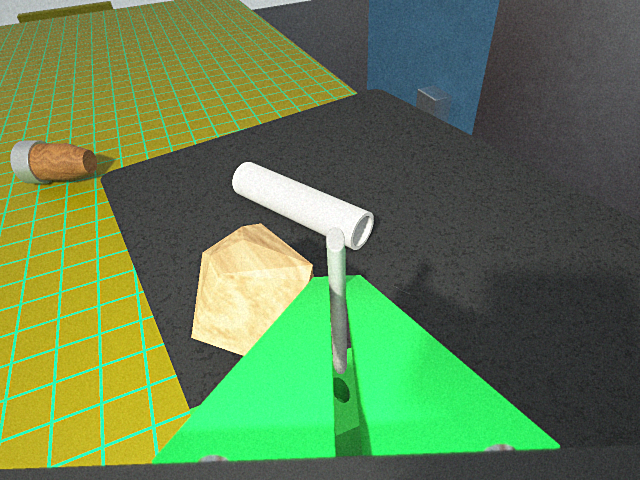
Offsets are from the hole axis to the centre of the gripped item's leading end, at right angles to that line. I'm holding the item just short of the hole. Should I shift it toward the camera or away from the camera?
I should shift it away from the camera.

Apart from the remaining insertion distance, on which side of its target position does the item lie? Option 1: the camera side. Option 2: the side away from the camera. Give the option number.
1

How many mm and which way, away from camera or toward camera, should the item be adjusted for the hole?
1 mm away from the camera.

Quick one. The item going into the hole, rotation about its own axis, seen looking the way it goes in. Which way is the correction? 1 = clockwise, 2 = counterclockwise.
2
